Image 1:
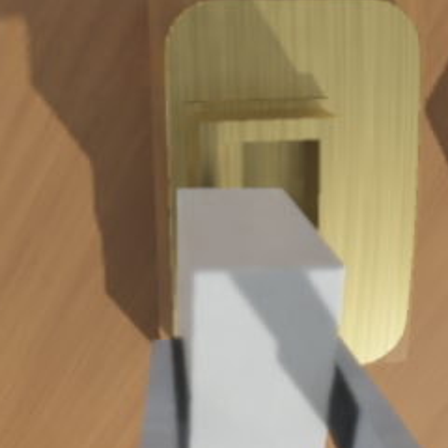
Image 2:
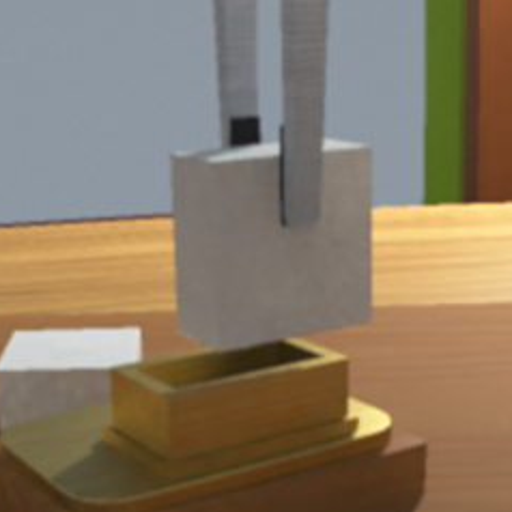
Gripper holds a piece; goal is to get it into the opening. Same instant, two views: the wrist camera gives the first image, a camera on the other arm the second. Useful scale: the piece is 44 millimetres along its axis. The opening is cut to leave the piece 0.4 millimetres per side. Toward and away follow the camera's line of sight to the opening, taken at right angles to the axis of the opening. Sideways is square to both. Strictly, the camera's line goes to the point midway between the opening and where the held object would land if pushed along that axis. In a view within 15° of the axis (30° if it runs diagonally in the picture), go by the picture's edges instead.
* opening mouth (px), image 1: (271, 245)
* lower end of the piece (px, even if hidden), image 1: (226, 295)
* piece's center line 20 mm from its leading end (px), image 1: (239, 340)
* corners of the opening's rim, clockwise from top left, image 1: (221, 142), (320, 138), (313, 335), (222, 342)
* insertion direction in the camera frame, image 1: [0.00, -0.16, 0.99]
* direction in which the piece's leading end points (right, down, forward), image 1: [0.00, -0.15, 0.99]
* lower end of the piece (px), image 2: (275, 327)
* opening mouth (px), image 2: (230, 362)
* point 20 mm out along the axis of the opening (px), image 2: (228, 284)
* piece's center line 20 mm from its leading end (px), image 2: (274, 247)
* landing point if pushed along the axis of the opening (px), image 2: (275, 368)
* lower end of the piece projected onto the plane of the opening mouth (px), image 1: (221, 276)
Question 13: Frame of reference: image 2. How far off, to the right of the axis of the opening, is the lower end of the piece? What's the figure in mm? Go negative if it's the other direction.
11
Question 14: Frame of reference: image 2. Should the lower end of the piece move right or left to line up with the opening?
left
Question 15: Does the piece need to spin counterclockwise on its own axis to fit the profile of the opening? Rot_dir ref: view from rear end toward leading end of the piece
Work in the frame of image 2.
yes
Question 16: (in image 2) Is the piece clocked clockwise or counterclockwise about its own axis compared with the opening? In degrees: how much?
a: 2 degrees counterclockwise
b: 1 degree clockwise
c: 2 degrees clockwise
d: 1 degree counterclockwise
c
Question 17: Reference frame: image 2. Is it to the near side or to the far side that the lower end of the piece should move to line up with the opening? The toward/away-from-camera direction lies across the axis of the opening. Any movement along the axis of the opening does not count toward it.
far side
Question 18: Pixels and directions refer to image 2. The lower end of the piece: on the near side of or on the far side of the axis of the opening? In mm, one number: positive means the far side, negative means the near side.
-5
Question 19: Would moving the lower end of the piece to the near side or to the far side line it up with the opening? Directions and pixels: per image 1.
near side
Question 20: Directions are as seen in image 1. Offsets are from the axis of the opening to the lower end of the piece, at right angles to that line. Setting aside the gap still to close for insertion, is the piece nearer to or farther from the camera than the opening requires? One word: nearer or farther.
farther
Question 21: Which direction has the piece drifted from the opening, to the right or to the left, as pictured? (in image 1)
It has drifted to the left.
